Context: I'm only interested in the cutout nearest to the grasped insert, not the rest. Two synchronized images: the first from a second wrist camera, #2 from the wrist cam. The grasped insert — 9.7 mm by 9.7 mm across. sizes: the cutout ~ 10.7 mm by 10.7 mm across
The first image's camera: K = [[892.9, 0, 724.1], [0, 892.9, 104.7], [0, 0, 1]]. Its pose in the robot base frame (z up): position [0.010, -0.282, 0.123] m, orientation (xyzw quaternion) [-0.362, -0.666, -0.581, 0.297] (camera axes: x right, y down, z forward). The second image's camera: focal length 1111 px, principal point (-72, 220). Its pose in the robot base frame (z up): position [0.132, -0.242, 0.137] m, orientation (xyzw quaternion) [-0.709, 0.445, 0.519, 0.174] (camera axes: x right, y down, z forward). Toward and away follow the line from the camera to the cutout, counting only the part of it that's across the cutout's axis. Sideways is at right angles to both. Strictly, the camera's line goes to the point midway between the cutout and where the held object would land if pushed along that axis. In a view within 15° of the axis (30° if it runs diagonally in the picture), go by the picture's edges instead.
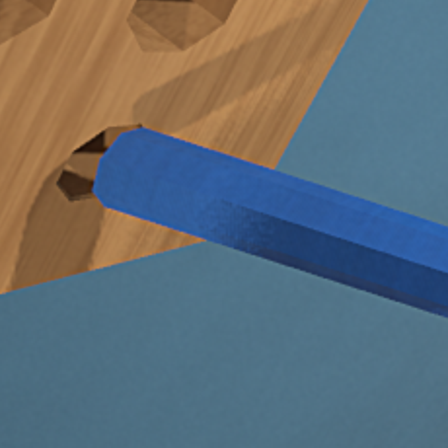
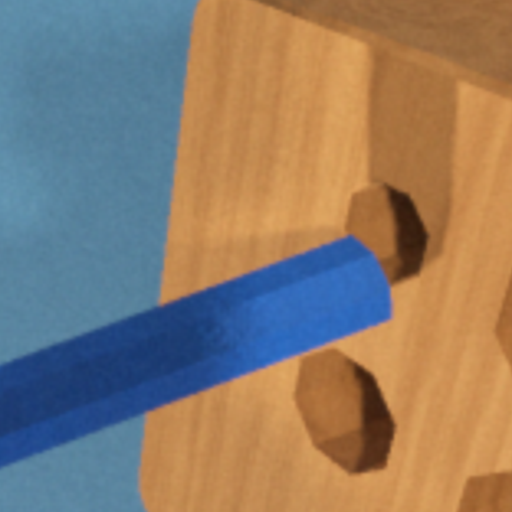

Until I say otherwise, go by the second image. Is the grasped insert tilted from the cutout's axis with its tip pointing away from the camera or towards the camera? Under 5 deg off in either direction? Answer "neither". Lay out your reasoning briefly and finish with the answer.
If it were straight, the grasped insert would be seen about 47° from end-on
It's seen about 65° from end-on
Its back end leans 65 - 47 = 18° away from the camera, so its tip points towards the camera
=> towards
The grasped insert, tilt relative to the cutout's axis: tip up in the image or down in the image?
up
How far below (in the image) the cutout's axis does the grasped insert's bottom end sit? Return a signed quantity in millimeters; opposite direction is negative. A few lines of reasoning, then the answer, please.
Tip at (363, 280), cutout at (381, 233)
Gap along the axis ≈ 4.9 mm
Pushed straight in, it lands at (396, 269)
Its miss has a component of 39.4 px down in the image
Scale that way ≈ 9.28 px/mm
Offset = 39.4 / 9.28 = 4.2 mm
=> 4.2
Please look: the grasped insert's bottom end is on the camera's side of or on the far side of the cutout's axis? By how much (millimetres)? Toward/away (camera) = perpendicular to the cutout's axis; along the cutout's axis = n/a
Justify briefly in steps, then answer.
The second image: tip at (363, 280), cutout at (381, 233)
The first image: tip at (124, 166), cutout at (106, 162)
Let g be the gap along the axis, d the offset away from the second image's camera, and s the offset downward in the second image
s ≈ 4.2 mm
In the second image it looks 3.3 mm out along the axis: 0.71 g + 0.7 d - 0.02 s = 3.3
In the first image it looks -0.9 mm across the axis (down is positive): -0.97 d - 0.24 s = -0.9
Solving: g = 4.9 mm, d = -0.1 mm
=> camera's side, 0.1 mm
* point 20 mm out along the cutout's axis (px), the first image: (219, 253)
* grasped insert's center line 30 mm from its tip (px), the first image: (355, 241)
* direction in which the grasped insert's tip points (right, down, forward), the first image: [-0.95, -0.31, -0.02]
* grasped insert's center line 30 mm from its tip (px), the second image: (103, 377)
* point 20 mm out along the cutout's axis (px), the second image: (238, 275)
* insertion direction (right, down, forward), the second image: [0.89, -0.21, 0.40]
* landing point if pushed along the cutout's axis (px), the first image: (96, 144)
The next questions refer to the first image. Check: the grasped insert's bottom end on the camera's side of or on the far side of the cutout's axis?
camera's side
